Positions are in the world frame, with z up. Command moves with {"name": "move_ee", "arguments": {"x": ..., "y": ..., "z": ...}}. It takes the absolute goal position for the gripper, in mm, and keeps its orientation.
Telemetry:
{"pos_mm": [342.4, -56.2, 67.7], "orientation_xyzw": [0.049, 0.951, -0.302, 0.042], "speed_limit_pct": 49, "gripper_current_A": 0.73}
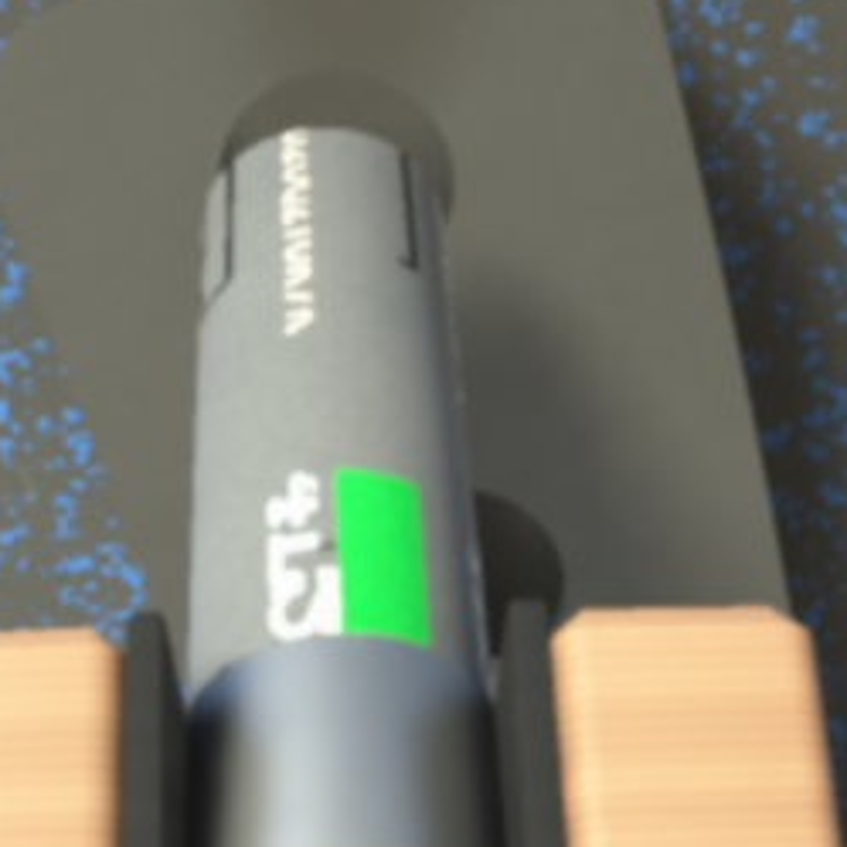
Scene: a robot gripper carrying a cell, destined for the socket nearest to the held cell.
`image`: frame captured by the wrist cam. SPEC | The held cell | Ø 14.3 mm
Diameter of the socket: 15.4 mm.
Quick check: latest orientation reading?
[0.049, 0.951, -0.302, 0.042]
